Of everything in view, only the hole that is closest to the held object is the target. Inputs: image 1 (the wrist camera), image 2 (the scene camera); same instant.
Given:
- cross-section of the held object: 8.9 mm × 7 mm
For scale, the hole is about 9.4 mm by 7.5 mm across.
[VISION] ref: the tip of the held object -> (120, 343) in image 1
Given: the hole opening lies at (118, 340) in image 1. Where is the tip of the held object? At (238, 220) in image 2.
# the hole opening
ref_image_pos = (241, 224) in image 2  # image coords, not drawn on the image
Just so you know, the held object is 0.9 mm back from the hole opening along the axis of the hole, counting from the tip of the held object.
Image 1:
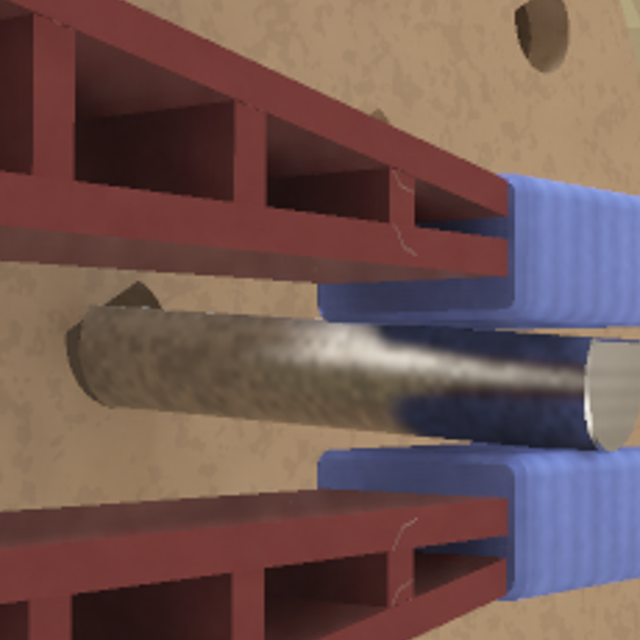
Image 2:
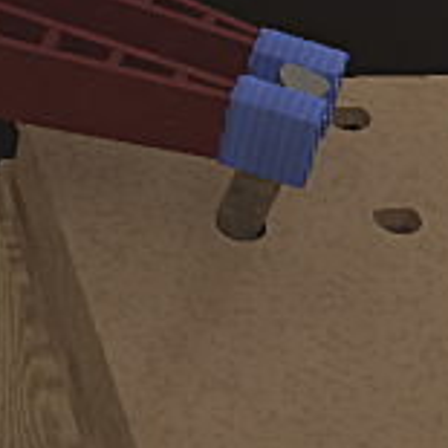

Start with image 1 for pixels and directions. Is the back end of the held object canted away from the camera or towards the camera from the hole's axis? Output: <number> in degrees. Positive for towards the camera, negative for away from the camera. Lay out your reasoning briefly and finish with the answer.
Tip at (120, 343)
30 mm back along its center line: (509, 372)
If it were straight, that would be at (470, 337)
The difference has a component of 43.8 px away from the camera
At about 9.66 px/mm, that's 43.8 / 9.66 = 4.5 mm
Its back end leans asin(4.5 / 30) = 9° that way, so its tip points towards the camera
Final answer: -9

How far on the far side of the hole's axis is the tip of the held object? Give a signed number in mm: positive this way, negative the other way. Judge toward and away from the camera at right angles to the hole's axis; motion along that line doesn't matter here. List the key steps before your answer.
Image 1: tip at (120, 343), hole at (118, 340)
Image 2: tip at (238, 220), hole at (241, 224)
Let g be the gap along the axis, d the offset away from image 1's camera, and s the offset downward in image 1
s ≈ 0.2 mm
In image 1 it looks 0.1 mm out along the axis: 0.67 g + 0.74 d = 0.1
In image 2 it looks -0.7 mm across the axis (right is positive): 1.0 d - 0.07 s = -0.7
Solving: g = 0.9 mm, d = -0.7 mm
Final answer: -0.7

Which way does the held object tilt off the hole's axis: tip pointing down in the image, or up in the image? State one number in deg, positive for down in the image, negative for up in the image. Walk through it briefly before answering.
Tip at (120, 343)
30 mm back along its center line: (509, 372)
If it were straight, that would be at (470, 337)
The difference has a component of 37.0 px down in the image
At about 16.63 px/mm, that's 37.0 / 16.63 = 2.2 mm
Its back end leans asin(2.2 / 30) = 4° that way, so its tip points up in the image
Final answer: -4

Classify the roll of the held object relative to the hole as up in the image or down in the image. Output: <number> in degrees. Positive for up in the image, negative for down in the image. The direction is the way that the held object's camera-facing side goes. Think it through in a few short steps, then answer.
Across its tip, its midline runs from (117, 393) to (122, 292)
Matched to the hole, that would run from (133, 386) to (105, 298)
So it's rolled about 31° up in the image
Final answer: +31
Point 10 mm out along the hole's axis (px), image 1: (222, 338)
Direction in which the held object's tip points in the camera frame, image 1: [-0.90, -0.06, 0.44]
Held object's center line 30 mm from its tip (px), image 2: (291, 107)
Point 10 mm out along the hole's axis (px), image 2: (251, 182)
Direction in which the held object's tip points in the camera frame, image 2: [-0.36, 0.68, 0.64]
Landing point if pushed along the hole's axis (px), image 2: (237, 224)
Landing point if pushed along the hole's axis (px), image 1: (111, 343)

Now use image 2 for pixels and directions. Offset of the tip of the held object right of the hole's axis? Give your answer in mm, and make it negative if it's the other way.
-0.7

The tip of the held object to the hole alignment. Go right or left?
Right
